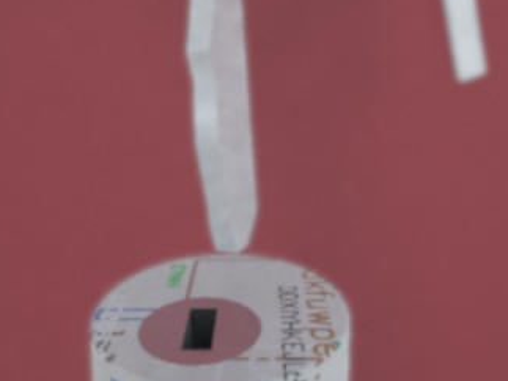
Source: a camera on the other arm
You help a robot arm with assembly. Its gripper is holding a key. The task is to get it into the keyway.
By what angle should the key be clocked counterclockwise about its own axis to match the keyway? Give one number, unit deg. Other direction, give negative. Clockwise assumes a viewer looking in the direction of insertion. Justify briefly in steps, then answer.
Across its tip, its midline runs from (221, 246) to (242, 249)
Matched to the keyway, that would run from (220, 248) to (243, 246)
So it's rolled about 26° clockwise
Final answer: 26
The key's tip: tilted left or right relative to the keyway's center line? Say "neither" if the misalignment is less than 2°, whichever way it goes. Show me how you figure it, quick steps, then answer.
Tip at (232, 247)
20 mm back along its center line: (217, 67)
If it were straight, that would be at (230, 67)
The difference has a component of 13.3 px left
At about 9.51 px/mm, that's 13.3 / 9.51 = 1.4 mm
Its rear end leans asin(1.4 / 20) = 4° that way, so its tip points right
Final answer: Right
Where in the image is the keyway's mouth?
(200, 328)
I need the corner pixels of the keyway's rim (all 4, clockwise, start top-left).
(190, 308), (217, 308), (211, 351), (180, 351)
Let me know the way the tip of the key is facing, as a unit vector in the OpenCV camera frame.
[0.07, 0.99, 0.15]
